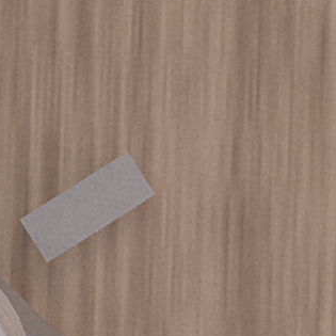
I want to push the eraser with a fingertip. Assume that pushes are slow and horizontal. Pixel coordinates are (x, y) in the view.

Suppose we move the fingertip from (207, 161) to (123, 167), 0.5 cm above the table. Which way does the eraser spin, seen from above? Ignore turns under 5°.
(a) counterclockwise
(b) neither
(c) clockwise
a
